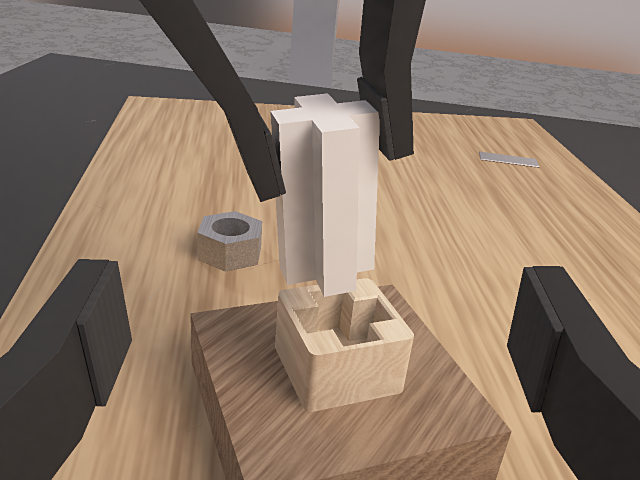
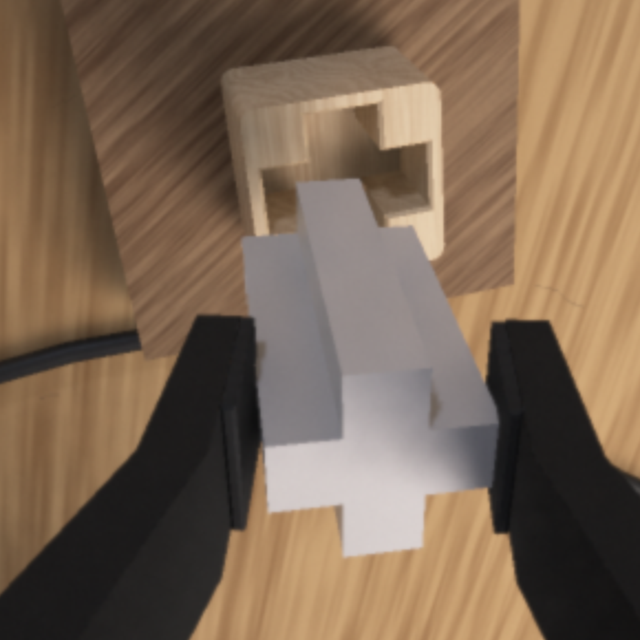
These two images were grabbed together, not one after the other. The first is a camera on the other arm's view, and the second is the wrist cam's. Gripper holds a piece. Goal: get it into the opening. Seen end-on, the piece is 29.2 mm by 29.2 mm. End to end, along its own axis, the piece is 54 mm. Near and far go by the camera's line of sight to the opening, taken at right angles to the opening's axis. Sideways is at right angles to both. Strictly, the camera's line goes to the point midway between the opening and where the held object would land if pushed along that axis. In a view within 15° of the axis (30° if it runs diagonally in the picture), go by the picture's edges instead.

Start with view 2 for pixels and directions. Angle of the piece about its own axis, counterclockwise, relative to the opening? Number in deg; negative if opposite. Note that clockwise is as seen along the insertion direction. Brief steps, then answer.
Across its leading end, its midline runs from (243, 264) to (411, 252)
Matched to the opening, that would run from (243, 269) to (411, 246)
So it's rolled about 4° clockwise
Answer: -4

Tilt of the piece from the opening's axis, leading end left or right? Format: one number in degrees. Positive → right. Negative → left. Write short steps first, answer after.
Leading end at (328, 258)
50 mm back along its center line: (380, 449)
If it were straight, that would be at (421, 440)
The difference has a component of 39.7 px left
At about 7.9 px/mm, that's 39.7 / 7.9 = 5.0 mm
Its back end leans asin(5.0 / 50) = 6° that way, so its leading end points right
Answer: 6

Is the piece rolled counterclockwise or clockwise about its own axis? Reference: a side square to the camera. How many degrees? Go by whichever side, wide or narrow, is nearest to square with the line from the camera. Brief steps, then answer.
Across its leading end, its midline runs from (243, 264) to (411, 252)
Square to the camera, that would run from (246, 280) to (410, 236)
So it's rolled about 12° clockwise
Answer: clockwise, 12°

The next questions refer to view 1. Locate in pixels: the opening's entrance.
(344, 313)

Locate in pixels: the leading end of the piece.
(326, 268)

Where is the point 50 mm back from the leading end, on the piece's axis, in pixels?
(325, 123)

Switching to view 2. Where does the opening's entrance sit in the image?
(349, 190)

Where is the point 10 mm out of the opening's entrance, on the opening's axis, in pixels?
(363, 212)

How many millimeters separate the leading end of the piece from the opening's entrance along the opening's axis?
21.0 mm

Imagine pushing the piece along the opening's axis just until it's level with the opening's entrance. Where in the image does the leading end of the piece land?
(302, 207)

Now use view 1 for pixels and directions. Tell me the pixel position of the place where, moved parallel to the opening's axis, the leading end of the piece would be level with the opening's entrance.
(321, 320)
